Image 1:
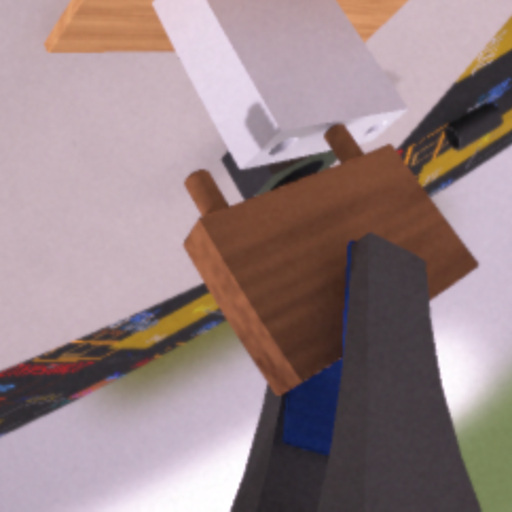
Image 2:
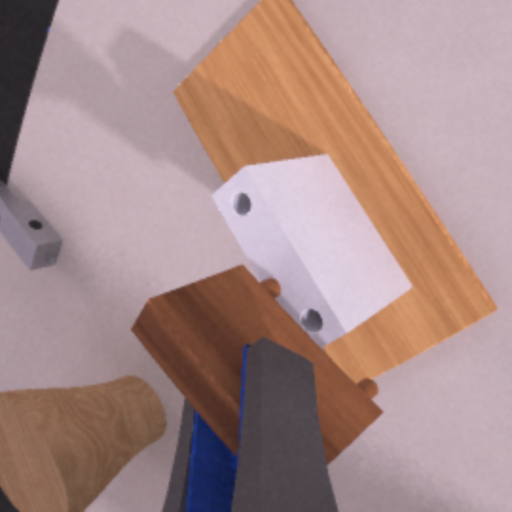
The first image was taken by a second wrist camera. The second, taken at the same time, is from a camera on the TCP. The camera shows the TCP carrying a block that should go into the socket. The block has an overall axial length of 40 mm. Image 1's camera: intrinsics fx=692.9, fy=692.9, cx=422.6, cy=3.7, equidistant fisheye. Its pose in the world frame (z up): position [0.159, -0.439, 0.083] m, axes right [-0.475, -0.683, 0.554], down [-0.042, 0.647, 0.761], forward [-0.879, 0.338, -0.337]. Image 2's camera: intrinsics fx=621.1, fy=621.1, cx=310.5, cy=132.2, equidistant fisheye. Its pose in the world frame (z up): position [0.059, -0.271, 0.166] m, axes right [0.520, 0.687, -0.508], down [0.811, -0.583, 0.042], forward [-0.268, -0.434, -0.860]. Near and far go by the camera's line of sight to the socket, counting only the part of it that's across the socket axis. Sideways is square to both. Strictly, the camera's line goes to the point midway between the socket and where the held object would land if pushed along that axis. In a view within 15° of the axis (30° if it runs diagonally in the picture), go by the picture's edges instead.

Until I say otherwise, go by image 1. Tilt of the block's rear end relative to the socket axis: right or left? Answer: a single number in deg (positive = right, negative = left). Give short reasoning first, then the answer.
Leading end at (268, 150)
20 mm back along its center line: (326, 239)
If it were straight, that would be at (323, 241)
The difference has a component of 2.9 px right
At about 5.46 px/mm, that's 2.9 / 5.46 = 0.5 mm
Its rear end leans asin(0.5 / 20) = 1° that way, so its leading end points left
Answer: 1
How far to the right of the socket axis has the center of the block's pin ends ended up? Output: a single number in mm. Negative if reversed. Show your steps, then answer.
Leading end at (268, 150), socket at (333, 136)
Gap along the axis ≈ 0.3 mm
Pushed straight in, it lands at (268, 149)
Its miss has a component of 62.4 px left
Scale that way ≈ 4.94 px/mm
Offset = 62.4 / 4.94 = 12.6 mm
Answer: -12.6
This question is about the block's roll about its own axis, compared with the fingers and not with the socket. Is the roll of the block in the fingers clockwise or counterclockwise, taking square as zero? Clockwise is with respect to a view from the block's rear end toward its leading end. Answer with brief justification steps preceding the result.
Across its leading end, its midline runs from (183, 179) to (341, 126)
Square in the fingers, that would run from (191, 167) to (331, 136)
So it's rolled about 12° counterclockwise
Answer: counterclockwise
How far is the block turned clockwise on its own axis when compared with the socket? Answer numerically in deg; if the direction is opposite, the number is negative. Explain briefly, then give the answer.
Across its leading end, its midline runs from (183, 179) to (341, 126)
Matched to the socket, that would run from (194, 164) to (328, 139)
So it's rolled about 15° counterclockwise
Answer: -15
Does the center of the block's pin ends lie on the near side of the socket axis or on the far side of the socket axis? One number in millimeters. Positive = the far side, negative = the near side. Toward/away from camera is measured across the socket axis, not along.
-16.8
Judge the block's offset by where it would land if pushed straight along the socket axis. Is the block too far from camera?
No
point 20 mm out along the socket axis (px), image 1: (384, 215)
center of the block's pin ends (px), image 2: (320, 336)
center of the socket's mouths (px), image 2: (275, 261)
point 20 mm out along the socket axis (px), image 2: (223, 281)
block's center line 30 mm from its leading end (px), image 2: (242, 385)
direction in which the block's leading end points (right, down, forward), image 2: [0.53, -0.07, 0.84]
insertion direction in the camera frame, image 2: [0.51, -0.04, 0.86]
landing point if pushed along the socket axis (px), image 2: (321, 336)
